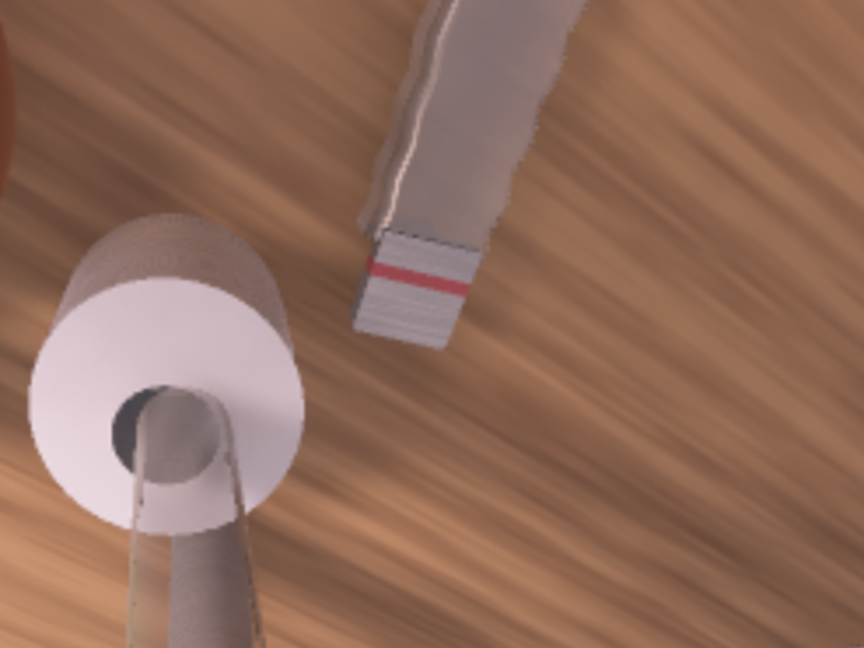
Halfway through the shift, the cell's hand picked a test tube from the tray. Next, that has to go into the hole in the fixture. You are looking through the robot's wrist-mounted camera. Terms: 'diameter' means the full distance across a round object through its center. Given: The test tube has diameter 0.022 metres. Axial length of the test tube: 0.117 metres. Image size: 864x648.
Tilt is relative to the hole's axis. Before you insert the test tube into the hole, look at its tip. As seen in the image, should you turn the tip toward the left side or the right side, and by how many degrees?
The right side, 2 degrees
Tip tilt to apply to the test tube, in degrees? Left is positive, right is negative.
-2°
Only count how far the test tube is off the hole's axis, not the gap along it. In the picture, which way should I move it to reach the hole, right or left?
left
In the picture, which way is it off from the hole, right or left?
right
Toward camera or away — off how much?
2.5 mm toward the camera.
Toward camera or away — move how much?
2.5 mm away from the camera.
